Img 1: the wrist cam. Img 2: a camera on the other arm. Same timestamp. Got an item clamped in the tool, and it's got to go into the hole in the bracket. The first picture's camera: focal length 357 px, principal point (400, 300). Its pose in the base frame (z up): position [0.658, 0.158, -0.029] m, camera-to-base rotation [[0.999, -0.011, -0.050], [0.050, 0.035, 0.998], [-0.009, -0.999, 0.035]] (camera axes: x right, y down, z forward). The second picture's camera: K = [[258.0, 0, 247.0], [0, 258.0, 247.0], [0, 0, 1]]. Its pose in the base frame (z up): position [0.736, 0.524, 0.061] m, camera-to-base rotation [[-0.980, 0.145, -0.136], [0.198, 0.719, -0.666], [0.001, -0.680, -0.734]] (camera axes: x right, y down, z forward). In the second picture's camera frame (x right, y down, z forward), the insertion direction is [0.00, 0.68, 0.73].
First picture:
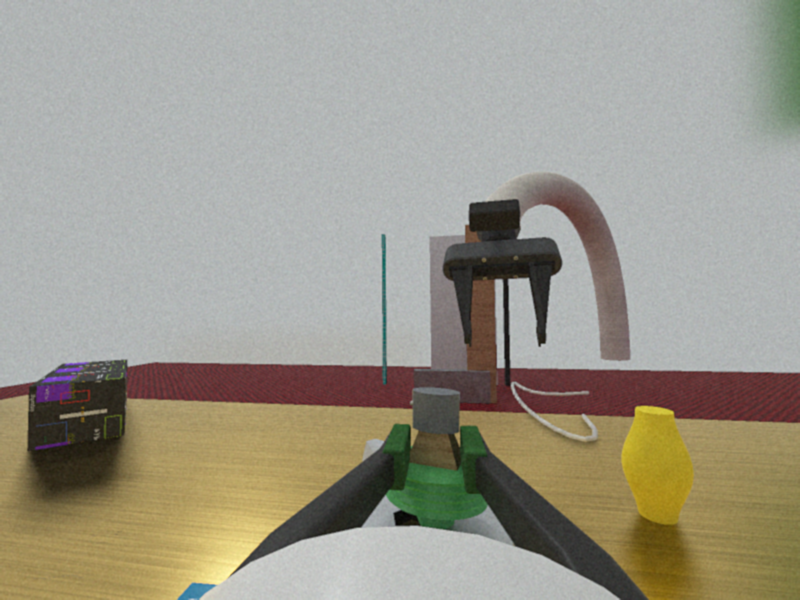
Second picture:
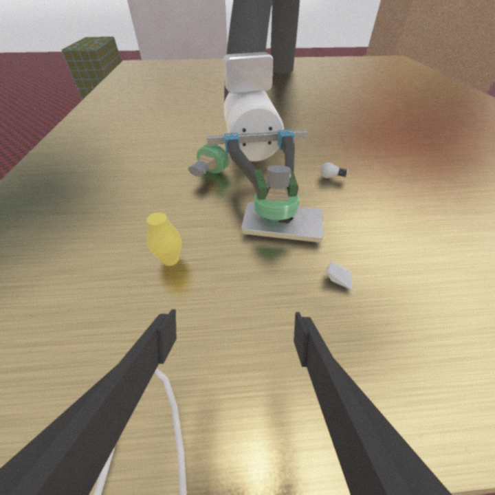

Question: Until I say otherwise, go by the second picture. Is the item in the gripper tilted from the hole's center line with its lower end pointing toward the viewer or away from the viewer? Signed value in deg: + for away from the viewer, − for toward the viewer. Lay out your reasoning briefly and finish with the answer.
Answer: If it were straight, the item would be seen about 50° from end-on
It's seen about 50° from end-on
Its upper end leans 50 - 50 = 0°
=> 0

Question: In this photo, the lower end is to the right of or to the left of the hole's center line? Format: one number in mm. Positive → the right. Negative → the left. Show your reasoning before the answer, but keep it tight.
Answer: Lower end at (275, 216), hole at (283, 217)
Gap along the axis ≈ 0.3 mm
Pushed straight in, it lands at (275, 216)
Its miss has a component of 8.7 px to the left
Scale that way ≈ 0.93 px/mm
Offset = 8.7 / 0.93 = 9.4 mm
=> -9.4
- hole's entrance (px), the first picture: (414, 517)
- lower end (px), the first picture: (435, 520)
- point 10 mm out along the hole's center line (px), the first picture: (414, 495)
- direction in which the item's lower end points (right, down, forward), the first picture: [-0.01, 1.00, -0.03]
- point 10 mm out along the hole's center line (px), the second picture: (284, 210)
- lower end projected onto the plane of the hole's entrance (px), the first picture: (435, 521)
